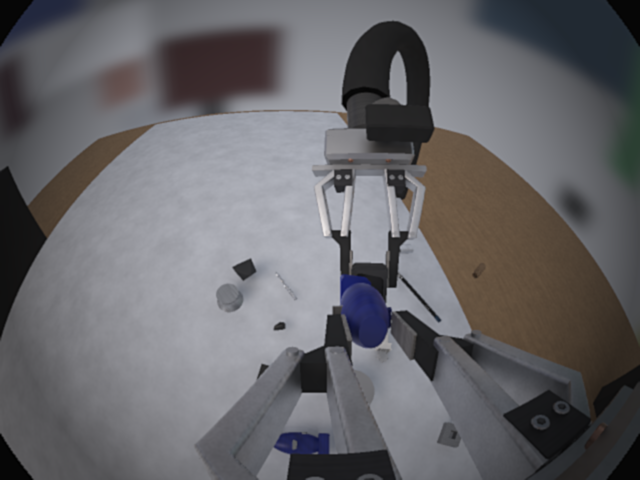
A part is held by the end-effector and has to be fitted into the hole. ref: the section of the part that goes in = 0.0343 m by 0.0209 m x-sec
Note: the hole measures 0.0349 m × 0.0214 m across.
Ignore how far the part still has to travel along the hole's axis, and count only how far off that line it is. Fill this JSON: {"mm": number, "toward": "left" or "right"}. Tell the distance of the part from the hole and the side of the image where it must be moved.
{"mm": 12, "toward": "right"}
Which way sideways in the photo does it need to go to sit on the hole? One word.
right
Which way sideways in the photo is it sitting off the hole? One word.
left
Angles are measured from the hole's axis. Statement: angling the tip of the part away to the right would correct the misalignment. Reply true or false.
true
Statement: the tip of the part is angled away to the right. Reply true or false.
false
